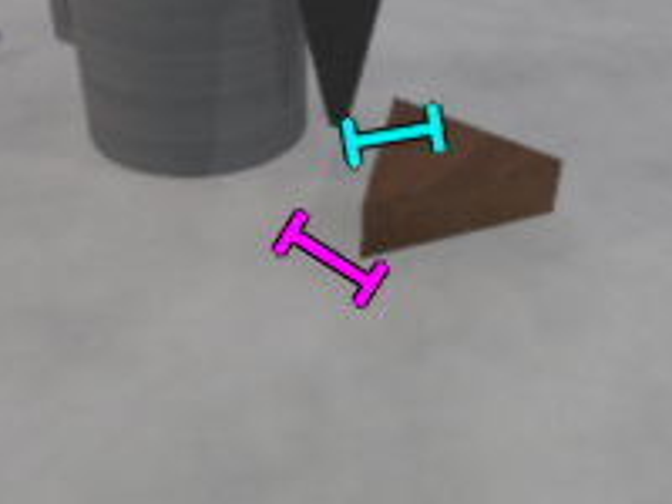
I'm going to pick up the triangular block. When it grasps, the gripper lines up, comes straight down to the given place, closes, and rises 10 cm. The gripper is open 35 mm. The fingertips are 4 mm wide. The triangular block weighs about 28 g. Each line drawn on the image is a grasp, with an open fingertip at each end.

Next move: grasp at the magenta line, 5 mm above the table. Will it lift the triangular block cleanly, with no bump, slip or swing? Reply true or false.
false
